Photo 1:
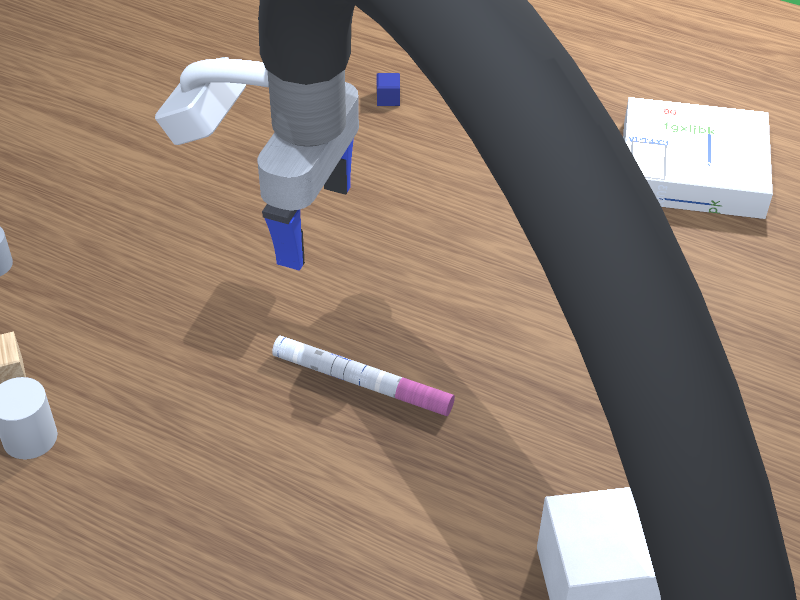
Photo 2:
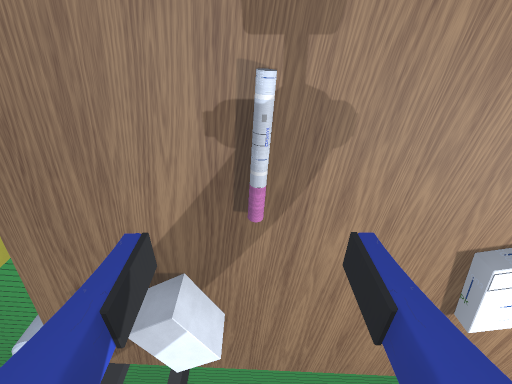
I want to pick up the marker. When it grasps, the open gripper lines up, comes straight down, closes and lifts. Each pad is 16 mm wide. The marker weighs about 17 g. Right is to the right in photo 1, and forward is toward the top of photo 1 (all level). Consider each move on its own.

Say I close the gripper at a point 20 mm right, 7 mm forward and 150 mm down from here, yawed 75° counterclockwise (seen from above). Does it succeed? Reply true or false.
false

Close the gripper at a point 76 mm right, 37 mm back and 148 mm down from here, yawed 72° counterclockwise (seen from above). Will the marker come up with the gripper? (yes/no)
no

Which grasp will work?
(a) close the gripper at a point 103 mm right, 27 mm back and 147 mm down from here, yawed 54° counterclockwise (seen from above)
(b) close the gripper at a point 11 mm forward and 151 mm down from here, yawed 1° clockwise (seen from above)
(b)

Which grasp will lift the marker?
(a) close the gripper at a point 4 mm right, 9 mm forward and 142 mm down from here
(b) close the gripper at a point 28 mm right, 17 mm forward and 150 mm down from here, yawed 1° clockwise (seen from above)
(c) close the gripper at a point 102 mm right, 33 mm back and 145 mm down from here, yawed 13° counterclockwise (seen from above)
(b)

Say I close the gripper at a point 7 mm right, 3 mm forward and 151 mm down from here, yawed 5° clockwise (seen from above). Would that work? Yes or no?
Yes

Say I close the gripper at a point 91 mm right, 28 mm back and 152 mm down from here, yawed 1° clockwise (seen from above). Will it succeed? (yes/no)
yes

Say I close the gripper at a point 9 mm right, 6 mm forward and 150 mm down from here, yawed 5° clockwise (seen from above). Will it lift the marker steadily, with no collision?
Yes.

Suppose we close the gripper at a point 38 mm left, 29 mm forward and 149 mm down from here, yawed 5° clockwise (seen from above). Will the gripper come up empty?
No

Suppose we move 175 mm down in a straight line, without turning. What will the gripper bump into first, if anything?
The table
